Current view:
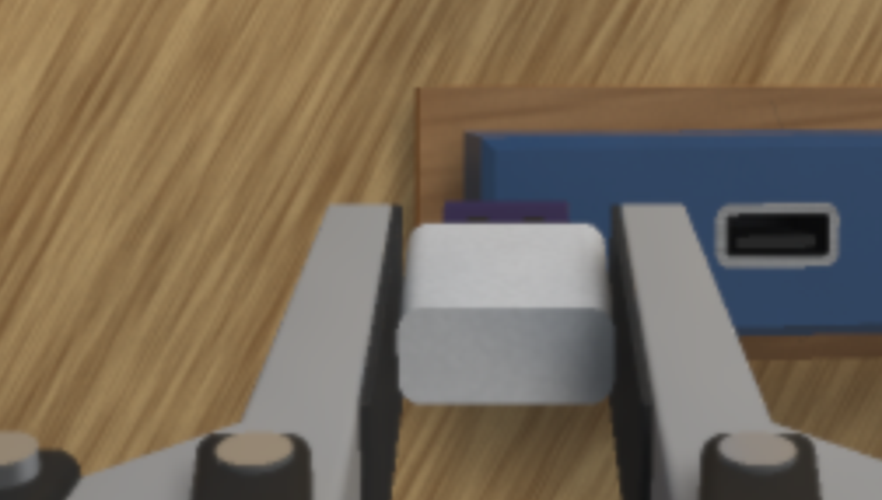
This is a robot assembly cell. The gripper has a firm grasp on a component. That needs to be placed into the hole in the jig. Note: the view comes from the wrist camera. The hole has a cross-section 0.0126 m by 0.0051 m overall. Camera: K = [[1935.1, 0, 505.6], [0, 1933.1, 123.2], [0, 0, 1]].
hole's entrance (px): [777, 235]
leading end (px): [506, 221]
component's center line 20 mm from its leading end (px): [506, 299]
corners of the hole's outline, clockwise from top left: [726, 214], [829, 212], [828, 256], [725, 257]
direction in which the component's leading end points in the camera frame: [0.00, -0.29, 0.96]
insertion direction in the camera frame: [-0.17, -0.05, 0.99]
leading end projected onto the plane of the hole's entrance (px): [457, 193]

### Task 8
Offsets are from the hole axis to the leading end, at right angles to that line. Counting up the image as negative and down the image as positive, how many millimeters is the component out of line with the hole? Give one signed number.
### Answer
-5.5 mm

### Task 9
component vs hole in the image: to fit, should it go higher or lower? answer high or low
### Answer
low

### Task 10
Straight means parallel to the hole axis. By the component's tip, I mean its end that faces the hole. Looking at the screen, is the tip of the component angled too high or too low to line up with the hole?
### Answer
Too high

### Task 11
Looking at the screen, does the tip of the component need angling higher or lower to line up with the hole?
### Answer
Lower
